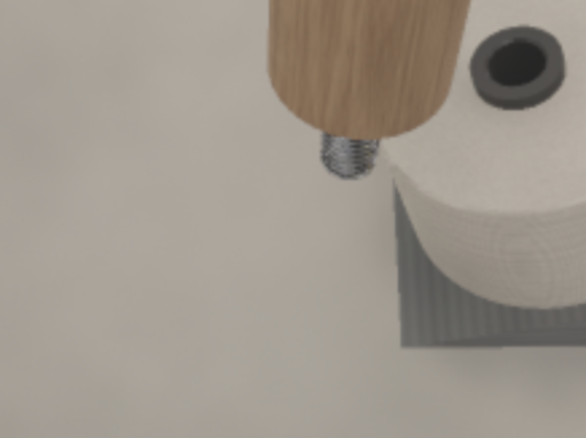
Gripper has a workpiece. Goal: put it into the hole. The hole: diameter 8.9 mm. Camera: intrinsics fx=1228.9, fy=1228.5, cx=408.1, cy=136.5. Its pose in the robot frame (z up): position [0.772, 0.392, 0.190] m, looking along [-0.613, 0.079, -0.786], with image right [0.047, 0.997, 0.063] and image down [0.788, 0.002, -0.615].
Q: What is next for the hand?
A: Tilt the workpiece's rear end 18.8° left and 6.1° away from the camera, pivoting on its leading end. Move the workpiece 27.6 mm right and 16.4 mm away from the camera. Then slide it straight in.
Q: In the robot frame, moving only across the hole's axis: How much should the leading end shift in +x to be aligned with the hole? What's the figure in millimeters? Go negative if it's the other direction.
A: -21.4
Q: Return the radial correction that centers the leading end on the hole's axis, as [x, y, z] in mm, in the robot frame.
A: [-21.4, 23.0, 6.9]
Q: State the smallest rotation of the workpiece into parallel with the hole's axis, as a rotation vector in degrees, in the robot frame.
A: [20, -2, -1]
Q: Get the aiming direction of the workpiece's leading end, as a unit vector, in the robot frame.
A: [-0.04, -0.05, -1.00]
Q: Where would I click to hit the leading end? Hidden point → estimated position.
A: (348, 158)
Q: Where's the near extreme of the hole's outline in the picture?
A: (524, 82)
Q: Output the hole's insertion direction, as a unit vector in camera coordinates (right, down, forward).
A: [0.22, 0.59, 0.78]
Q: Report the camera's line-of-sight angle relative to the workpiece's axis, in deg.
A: 35.2°
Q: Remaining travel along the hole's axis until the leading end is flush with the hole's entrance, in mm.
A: 11.2 mm
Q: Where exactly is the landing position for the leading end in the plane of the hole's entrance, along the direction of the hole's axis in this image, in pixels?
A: (368, 202)
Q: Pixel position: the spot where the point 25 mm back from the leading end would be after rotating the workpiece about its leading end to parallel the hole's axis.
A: (294, 40)
